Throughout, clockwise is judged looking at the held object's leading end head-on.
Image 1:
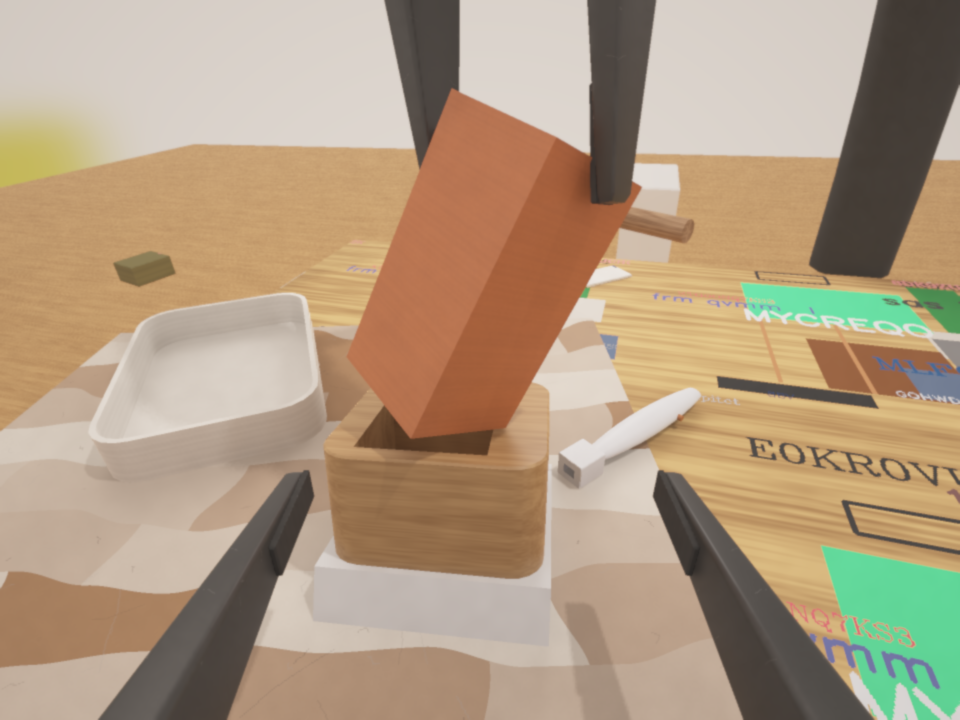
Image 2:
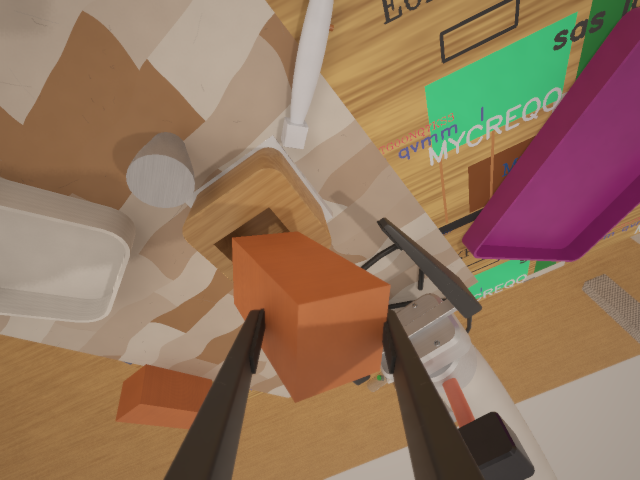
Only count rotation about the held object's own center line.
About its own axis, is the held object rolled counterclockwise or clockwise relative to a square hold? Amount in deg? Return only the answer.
3° counterclockwise

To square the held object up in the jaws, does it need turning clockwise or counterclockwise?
clockwise
